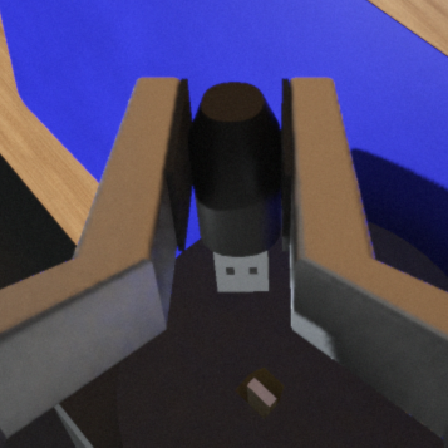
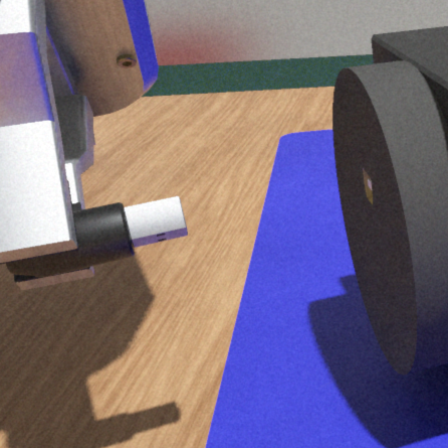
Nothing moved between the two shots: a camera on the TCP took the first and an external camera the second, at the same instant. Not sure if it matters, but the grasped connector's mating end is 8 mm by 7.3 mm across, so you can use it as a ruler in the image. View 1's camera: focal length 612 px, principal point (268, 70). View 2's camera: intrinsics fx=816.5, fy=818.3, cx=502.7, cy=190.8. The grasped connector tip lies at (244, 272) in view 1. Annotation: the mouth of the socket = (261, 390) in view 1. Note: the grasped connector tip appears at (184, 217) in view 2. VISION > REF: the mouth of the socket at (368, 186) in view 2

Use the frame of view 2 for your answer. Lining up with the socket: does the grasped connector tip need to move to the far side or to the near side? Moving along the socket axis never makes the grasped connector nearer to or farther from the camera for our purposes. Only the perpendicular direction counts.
Far side
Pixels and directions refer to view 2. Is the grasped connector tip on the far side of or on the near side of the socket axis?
Near side
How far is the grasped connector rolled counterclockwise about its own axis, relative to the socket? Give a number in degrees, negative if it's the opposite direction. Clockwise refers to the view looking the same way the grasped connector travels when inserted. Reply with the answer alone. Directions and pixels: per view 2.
+42.2
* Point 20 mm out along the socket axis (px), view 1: (261, 344)
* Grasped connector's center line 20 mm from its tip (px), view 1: (238, 189)
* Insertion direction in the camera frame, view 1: [0.00, 0.77, 0.64]
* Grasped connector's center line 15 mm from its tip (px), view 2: (114, 232)
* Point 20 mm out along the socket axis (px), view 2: (288, 201)
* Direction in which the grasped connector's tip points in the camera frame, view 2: [0.90, -0.22, 0.38]
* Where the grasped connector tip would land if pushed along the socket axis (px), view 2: (369, 183)
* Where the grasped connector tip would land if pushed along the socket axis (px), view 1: (249, 389)
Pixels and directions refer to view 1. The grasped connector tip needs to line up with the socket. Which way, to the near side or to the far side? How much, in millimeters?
Near side, 0.3 mm
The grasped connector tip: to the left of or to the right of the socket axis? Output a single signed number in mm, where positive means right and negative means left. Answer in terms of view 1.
-2.6
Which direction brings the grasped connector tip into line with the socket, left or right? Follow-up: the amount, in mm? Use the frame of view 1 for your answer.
Right, 2.6 mm
